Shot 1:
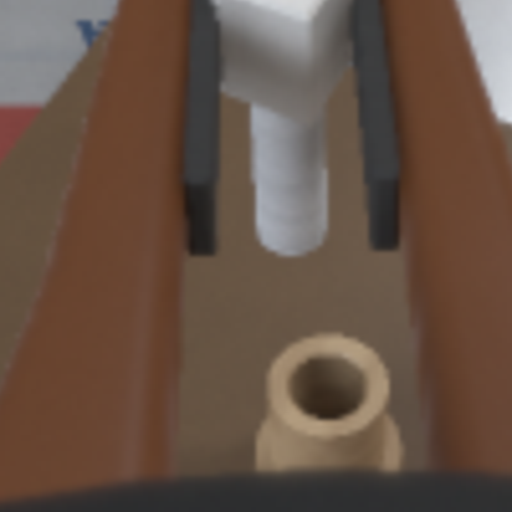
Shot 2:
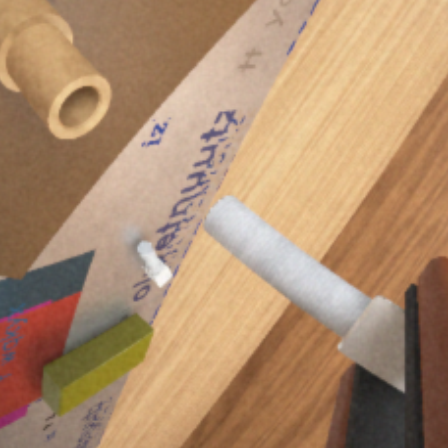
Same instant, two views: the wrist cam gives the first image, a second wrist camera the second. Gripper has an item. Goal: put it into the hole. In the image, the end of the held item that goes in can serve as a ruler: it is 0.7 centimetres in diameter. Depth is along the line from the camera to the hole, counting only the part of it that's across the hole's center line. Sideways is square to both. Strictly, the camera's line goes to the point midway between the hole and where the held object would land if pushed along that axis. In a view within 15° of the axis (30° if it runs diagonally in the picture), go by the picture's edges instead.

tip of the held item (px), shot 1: (292, 229)
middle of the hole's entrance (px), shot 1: (328, 385)
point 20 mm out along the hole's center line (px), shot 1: (327, 297)
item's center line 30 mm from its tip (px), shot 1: (286, 46)
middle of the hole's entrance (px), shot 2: (80, 108)
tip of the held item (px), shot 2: (217, 211)
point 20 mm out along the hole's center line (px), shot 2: (151, 182)
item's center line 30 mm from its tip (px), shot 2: (384, 336)
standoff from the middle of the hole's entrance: 31.6 mm
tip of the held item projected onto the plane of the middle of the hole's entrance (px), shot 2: (93, 91)
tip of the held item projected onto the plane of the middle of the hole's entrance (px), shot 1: (296, 376)
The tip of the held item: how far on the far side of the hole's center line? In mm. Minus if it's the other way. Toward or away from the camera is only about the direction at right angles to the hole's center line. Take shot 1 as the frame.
+1.3
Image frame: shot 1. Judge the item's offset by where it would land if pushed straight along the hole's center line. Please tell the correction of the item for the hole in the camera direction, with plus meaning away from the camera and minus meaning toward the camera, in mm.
-1.3 mm
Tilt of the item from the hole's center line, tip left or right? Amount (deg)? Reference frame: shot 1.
left, 0.1°
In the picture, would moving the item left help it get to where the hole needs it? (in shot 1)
No
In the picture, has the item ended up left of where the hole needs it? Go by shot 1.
Yes
